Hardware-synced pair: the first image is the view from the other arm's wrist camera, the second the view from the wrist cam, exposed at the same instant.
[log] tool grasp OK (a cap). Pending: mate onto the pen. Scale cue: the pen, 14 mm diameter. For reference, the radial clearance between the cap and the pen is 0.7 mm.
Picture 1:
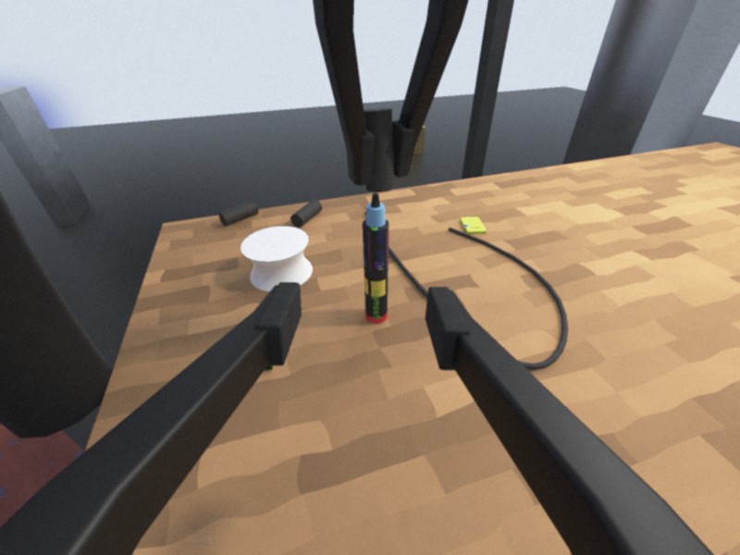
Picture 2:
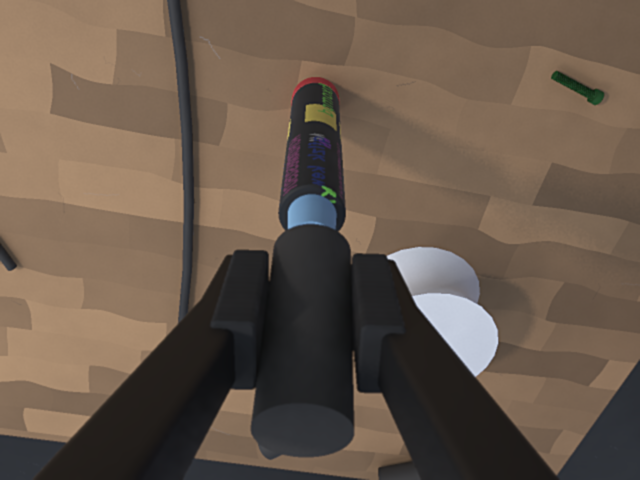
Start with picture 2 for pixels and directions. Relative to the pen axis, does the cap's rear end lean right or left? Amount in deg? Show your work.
Leading end at (312, 252)
30 mm back along its center line: (306, 354)
If it were straight, that would be at (309, 340)
The difference has a component of 2.7 px left
At about 5.02 px/mm, that's 2.7 / 5.02 = 0.5 mm
Its rear end leans asin(0.5 / 30) = 1° that way, so its leading end points right
Answer: left, 1°
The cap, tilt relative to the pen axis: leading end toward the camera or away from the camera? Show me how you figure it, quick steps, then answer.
If it were straight, the cap would be seen about 35° from end-on
It's seen about 43° from end-on
Its rear end leans 43 - 35 = 8° away from the camera, so its leading end points toward the camera
Answer: toward
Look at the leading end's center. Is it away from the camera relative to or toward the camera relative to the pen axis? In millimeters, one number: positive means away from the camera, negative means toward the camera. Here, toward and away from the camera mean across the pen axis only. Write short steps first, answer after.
Picture 2: leading end at (312, 252), pen at (310, 260)
Picture 1: leading end at (380, 188), pen at (375, 194)
Let g be the gap along the axis, d the offset away from picture 2's camera, and s the offset to the right in picture 2
s ≈ 0.3 mm
In picture 2 it looks -2.0 mm out along the axis: 0.59 g + 0.81 d = -2.0
In picture 1 it looks 3.5 mm out along the axis: 0.92 g + 0.36 d - 0.19 s = 3.5
Solving: g = 6.8 mm, d = -7.4 mm
Answer: -7.4
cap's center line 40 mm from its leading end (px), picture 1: (376, 122)
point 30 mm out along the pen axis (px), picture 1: (375, 149)
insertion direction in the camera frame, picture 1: [0.02, 0.80, 0.61]
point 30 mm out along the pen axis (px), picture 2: (308, 343)
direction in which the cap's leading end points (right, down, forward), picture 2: [0.03, -0.67, 0.74]
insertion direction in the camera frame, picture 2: [0.00, -0.56, 0.83]
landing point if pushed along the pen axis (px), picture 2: (312, 236)
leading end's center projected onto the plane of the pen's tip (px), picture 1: (380, 198)
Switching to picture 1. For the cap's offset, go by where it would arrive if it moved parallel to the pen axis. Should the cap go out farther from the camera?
Yes
